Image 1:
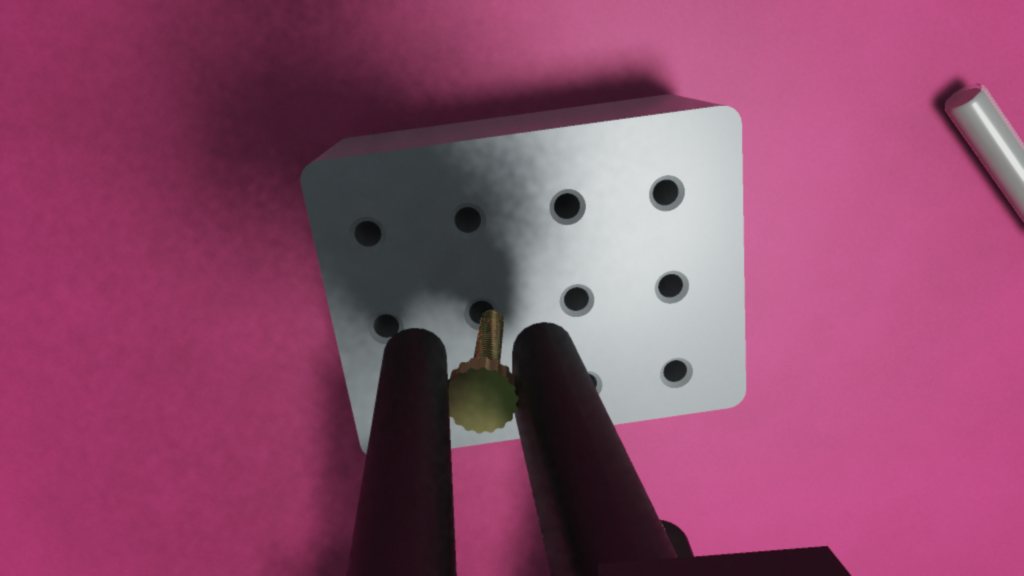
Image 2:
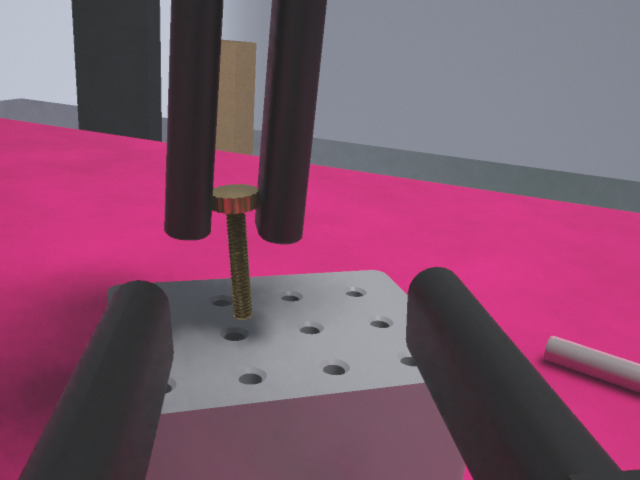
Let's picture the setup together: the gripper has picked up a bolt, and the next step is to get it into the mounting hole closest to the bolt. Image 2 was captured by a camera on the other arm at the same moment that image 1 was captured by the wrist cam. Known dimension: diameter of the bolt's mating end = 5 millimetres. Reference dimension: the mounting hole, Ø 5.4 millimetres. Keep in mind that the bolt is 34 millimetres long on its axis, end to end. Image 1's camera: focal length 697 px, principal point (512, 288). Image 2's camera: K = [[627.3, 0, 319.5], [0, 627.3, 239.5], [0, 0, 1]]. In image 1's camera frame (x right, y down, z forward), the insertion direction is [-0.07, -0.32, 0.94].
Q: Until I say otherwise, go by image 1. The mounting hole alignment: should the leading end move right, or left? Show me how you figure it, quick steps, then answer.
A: Leading end at (492, 320), mounting hole at (481, 314)
Gap along the axis ≈ 5.0 mm
Pushed straight in, it lands at (491, 311)
Its miss has a component of 9.8 px right
Scale that way ≈ 4.72 px/mm
Offset = 9.8 / 4.72 = 2.1 mm
Answer: left

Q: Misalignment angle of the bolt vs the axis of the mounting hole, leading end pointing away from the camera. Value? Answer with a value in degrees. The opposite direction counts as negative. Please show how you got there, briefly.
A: If it were straight, the bolt would be seen about 22° from end-on
It's seen about 23° from end-on
Its tail end leans 23 - 22 = 1° away from the camera, so its leading end points towards the camera
Answer: -1
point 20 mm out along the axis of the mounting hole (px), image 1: (484, 353)
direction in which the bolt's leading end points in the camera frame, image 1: [0.03, -0.34, 0.94]
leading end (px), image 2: (243, 315)
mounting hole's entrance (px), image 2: (234, 333)
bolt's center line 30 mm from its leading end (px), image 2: (235, 205)
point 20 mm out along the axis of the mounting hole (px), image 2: (236, 262)
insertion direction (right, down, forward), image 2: [-0.07, 0.94, 0.33]
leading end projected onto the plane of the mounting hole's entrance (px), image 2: (242, 332)

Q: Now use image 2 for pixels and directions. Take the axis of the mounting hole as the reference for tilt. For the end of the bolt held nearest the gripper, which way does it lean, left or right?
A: left

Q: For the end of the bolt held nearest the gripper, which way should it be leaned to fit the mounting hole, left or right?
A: right
